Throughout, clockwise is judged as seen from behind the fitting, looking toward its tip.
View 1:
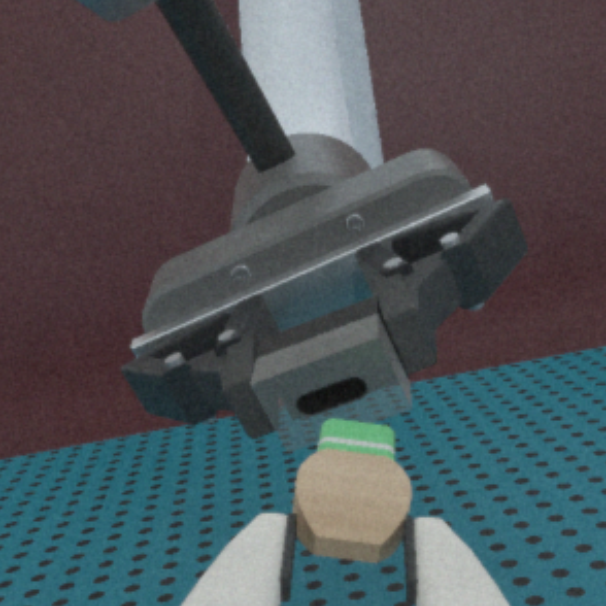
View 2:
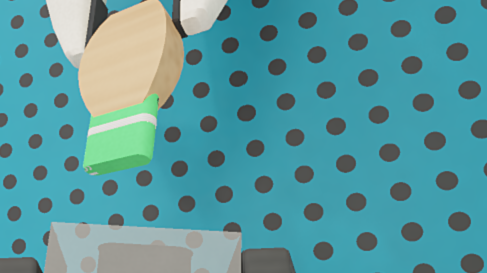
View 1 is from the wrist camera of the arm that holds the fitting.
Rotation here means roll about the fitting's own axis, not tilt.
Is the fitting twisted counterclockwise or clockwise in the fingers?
Clockwise
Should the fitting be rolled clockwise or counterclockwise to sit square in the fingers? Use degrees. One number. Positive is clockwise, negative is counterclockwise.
-6
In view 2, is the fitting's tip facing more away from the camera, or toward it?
Toward
